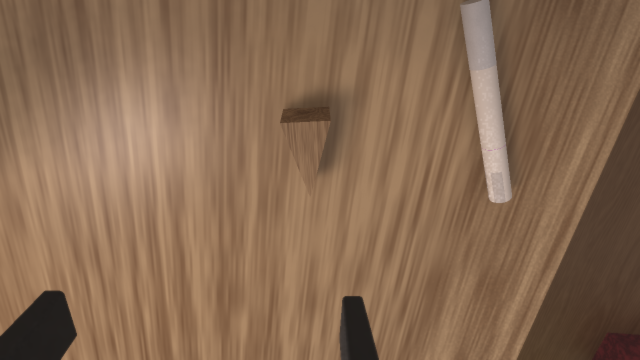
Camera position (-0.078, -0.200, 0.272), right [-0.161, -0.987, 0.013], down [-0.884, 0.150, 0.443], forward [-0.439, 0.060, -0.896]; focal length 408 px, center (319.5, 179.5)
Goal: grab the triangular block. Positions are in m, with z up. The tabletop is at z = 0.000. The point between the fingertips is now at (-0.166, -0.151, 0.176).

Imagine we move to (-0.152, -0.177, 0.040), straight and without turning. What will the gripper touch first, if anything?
Nothing
